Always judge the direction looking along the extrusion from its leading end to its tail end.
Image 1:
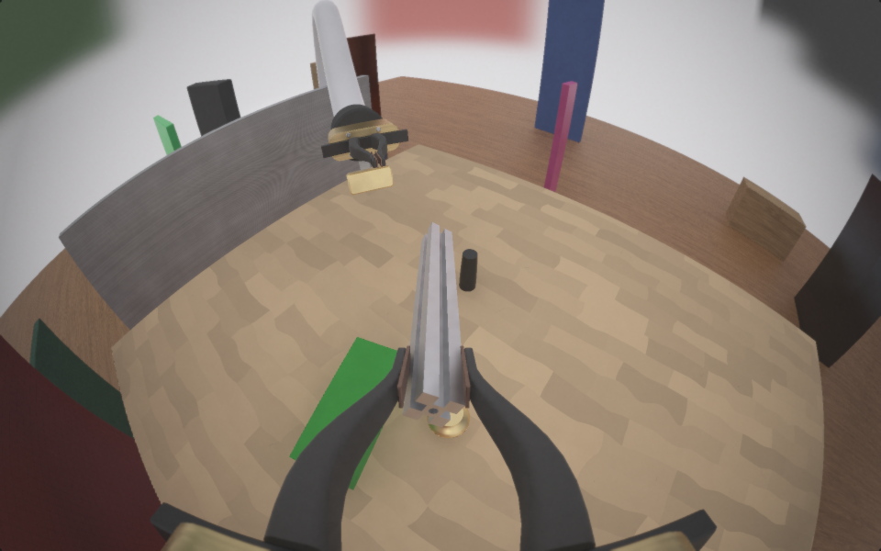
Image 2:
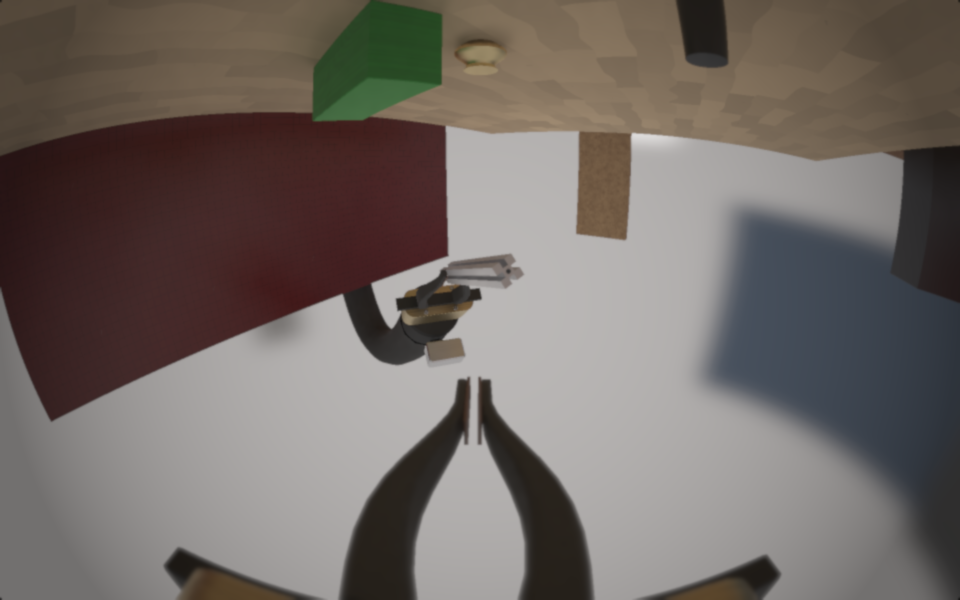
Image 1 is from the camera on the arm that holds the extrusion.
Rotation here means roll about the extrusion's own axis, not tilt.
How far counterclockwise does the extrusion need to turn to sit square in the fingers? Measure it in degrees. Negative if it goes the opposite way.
-29
